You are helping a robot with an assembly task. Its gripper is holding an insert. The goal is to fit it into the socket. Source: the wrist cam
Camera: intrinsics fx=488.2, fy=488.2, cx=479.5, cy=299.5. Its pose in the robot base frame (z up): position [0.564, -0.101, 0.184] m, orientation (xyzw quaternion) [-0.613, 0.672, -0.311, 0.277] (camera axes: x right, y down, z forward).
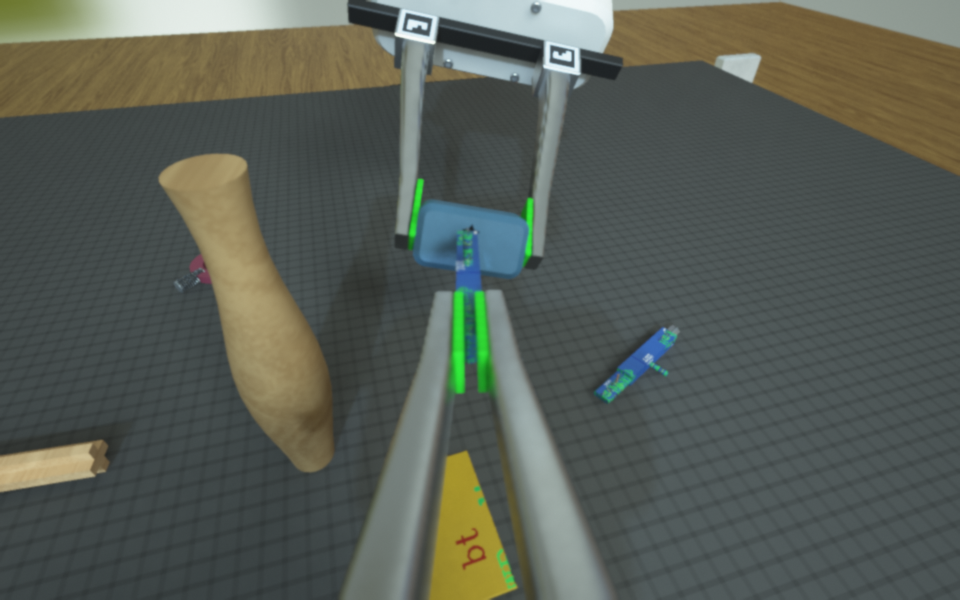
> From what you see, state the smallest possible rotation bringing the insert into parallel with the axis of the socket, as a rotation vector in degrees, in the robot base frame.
[1, 14, 3]

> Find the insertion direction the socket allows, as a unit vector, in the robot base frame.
[0.91, 0.00, -0.41]

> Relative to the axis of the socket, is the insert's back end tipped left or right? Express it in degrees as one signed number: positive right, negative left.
-3

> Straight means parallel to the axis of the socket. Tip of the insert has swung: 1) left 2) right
2

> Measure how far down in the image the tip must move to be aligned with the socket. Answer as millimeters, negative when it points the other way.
0

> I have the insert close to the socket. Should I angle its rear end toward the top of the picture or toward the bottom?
Top

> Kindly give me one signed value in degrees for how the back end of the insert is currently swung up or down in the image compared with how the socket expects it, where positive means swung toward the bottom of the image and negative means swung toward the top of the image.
+14°

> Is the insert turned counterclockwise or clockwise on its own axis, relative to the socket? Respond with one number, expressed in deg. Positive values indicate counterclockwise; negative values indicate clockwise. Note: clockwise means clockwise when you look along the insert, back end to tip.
12

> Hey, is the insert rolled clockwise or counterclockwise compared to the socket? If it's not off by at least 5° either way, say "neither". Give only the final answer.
counterclockwise

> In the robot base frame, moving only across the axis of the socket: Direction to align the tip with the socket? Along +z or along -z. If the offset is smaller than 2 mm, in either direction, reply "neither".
neither

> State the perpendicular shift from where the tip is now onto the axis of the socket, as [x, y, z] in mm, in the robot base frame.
[-0.1, -1.4, -0.3]

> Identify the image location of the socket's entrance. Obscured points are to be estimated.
x=470, y=233

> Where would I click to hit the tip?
x=467, y=234

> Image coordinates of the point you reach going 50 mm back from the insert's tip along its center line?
x=469, y=310

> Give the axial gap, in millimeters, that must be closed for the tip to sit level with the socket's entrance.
Can't tell exactly when looking along the axis: probably 0 to 12 mm. A side view would help.

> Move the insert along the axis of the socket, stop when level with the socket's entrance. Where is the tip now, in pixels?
x=466, y=232
